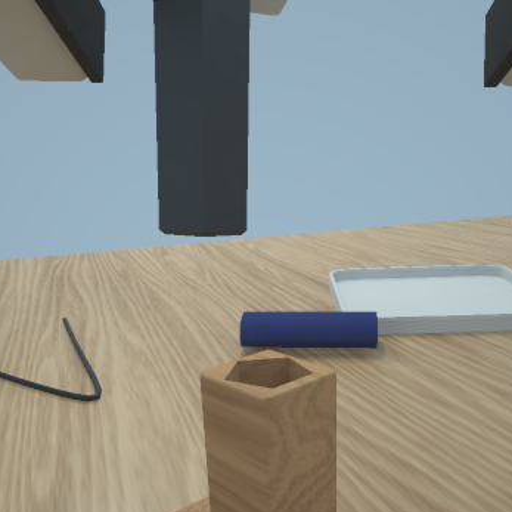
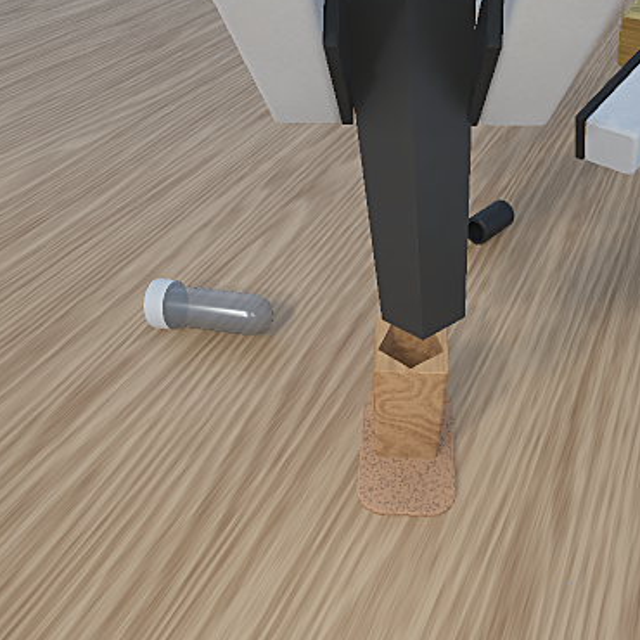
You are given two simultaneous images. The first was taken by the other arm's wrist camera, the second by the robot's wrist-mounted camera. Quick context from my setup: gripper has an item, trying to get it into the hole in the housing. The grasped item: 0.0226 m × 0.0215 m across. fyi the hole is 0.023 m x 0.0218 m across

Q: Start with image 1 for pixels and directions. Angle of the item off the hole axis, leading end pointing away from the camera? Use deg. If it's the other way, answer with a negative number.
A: -3

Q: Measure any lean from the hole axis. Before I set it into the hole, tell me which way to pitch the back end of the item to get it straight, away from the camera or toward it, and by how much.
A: Toward the camera by 3°

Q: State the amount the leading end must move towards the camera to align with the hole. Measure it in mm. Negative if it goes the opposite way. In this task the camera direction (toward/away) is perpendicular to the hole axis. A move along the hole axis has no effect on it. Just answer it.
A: 14.4

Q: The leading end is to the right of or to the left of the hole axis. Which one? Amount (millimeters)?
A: 14.8 mm left

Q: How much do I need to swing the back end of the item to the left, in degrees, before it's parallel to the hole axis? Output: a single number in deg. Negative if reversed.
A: 4

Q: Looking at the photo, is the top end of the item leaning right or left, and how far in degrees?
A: Right, 4°
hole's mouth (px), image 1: (267, 371)
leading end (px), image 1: (203, 233)
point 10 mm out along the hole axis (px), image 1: (265, 334)
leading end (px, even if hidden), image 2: (423, 312)
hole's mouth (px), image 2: (411, 342)
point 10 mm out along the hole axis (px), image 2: (411, 322)
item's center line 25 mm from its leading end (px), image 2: (419, 237)
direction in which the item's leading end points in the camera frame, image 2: [0.09, 0.65, 0.75]
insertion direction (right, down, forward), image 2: [0.01, 0.65, 0.76]
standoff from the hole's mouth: 34.3 mm
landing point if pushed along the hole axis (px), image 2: (418, 388)
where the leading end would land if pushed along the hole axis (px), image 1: (211, 356)
